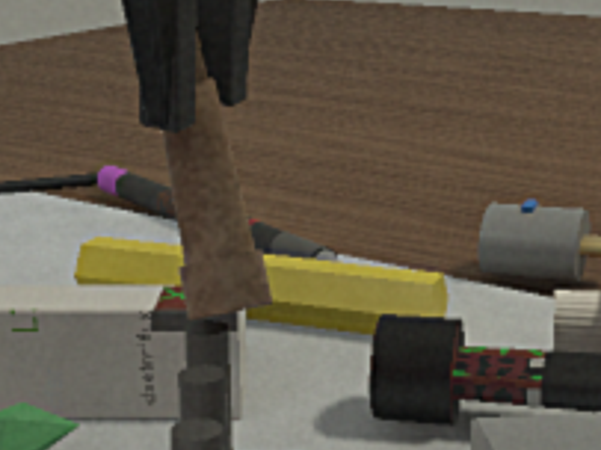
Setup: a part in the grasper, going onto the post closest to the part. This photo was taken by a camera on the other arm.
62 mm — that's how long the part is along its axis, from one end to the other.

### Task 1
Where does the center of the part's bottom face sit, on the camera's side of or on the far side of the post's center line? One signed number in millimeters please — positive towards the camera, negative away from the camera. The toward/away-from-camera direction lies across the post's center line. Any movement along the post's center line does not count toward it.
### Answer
0.3

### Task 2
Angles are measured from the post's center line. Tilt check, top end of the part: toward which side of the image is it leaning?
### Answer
Left

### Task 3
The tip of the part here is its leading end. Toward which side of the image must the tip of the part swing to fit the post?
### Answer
Left

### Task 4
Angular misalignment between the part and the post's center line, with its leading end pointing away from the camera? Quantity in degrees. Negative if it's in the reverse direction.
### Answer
-19

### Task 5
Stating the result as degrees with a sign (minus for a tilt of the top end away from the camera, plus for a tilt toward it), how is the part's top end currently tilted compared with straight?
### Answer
-19°

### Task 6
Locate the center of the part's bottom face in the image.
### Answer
[231, 312]

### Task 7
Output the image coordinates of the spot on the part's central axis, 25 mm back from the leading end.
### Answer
[199, 160]

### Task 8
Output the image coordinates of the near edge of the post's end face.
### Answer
[206, 335]

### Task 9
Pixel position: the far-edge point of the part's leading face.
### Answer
[233, 312]

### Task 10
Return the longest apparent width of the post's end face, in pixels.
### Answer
44 px

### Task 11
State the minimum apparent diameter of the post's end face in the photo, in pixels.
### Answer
15 px

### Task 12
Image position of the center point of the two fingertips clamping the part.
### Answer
[195, 112]

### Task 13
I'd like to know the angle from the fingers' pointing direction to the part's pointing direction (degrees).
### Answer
28°

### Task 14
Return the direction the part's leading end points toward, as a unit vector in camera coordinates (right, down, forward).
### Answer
[0.20, 0.98, -0.02]

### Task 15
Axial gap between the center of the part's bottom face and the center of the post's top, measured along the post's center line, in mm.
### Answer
2.6 mm
